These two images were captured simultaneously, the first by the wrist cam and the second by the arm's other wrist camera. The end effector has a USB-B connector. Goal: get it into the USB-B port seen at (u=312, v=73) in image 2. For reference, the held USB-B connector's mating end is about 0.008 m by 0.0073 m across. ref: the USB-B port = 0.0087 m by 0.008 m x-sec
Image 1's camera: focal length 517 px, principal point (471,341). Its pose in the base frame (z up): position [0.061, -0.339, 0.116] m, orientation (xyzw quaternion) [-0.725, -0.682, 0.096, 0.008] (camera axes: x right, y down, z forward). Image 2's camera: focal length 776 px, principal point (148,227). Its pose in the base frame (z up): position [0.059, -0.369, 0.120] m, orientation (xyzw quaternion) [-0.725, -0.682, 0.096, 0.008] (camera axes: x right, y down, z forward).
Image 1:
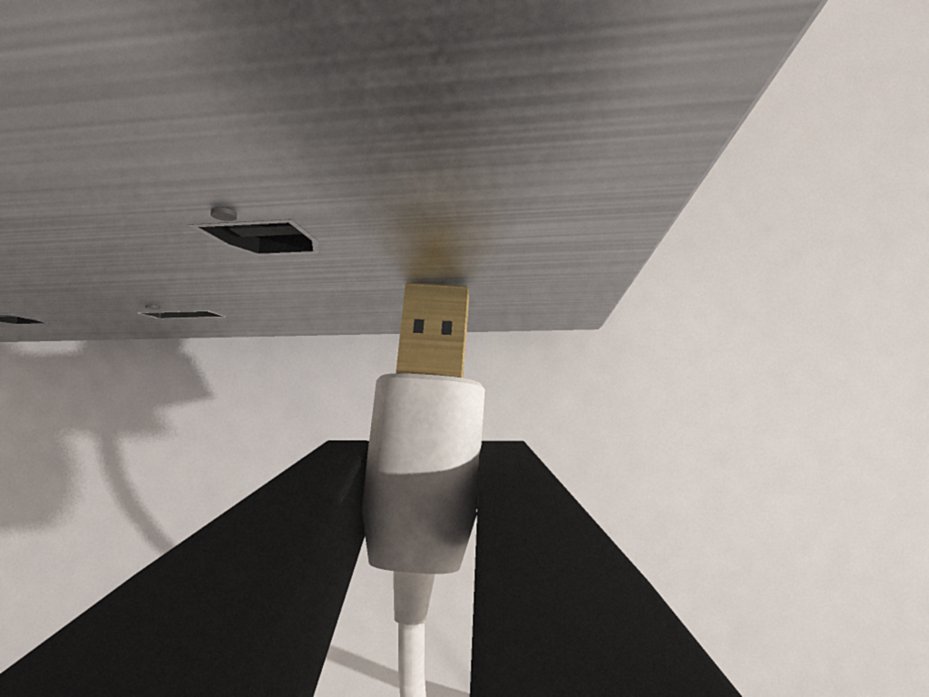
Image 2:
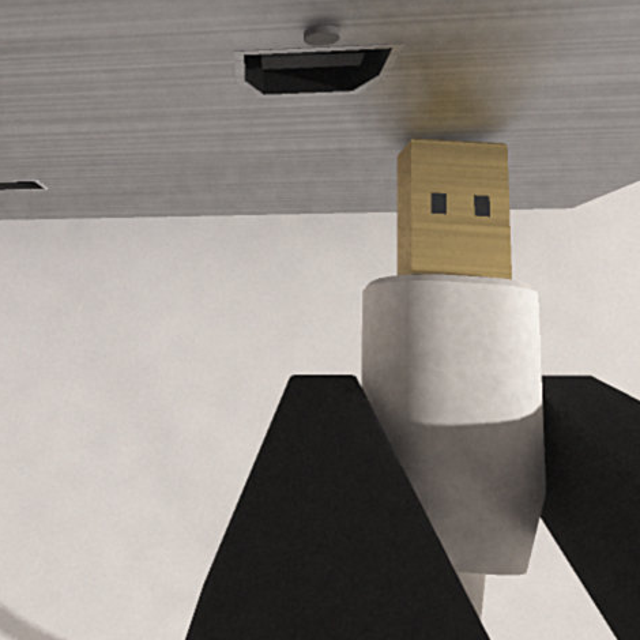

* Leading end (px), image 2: (444,153)
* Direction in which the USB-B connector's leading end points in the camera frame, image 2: [0.07, -0.97, 0.23]
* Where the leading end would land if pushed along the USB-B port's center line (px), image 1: (439,287)
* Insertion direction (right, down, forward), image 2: [0.00, -0.99, 0.14]
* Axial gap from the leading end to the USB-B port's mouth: 1 mm
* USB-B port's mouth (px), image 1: (265,239)
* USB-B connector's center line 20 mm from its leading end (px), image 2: (448,381)
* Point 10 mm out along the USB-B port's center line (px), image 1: (259,340)
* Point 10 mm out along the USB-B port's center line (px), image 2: (317,225)
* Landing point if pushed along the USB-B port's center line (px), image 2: (444,145)
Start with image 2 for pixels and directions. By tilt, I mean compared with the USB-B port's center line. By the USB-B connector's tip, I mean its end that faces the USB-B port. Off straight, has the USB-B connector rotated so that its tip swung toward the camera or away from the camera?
Away from the camera
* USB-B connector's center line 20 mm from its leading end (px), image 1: (425,444)
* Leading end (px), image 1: (439,292)
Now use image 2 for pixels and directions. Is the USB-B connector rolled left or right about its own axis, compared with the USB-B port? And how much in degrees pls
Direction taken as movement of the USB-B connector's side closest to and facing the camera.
5 deg right
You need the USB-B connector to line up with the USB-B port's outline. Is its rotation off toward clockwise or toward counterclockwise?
It's off toward clockwise.
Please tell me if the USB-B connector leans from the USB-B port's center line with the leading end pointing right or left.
Right
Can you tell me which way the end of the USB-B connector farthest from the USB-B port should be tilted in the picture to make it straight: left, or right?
Right
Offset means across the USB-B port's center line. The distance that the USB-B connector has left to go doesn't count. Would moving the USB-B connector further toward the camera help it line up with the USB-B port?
Yes
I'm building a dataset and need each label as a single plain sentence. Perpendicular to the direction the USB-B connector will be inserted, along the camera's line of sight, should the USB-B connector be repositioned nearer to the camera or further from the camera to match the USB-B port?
It should be repositioned nearer to the camera.
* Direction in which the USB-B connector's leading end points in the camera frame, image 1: [0.07, -0.97, 0.23]
